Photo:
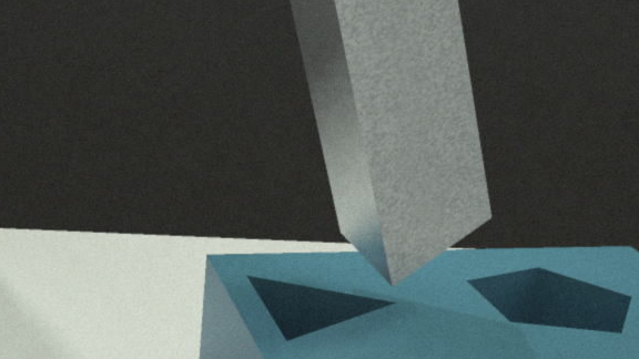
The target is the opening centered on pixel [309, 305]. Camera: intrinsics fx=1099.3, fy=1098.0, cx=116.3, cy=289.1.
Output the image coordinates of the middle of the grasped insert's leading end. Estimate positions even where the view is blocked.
[407, 244]
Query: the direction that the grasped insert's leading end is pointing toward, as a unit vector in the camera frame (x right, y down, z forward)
[0.28, 0.87, 0.40]
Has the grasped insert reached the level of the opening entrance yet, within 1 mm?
no
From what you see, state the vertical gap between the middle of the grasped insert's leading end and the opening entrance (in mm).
15
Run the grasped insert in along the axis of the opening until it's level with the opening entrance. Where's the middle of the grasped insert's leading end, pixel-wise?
[398, 304]
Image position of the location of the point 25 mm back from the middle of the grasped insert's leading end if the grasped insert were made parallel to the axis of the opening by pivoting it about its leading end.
[423, 136]
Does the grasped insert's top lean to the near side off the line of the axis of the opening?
yes
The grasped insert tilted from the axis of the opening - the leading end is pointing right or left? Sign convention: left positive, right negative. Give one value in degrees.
-17.1
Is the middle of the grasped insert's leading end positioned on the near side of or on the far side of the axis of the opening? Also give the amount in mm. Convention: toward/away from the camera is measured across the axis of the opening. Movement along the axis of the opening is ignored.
7 mm to the far side
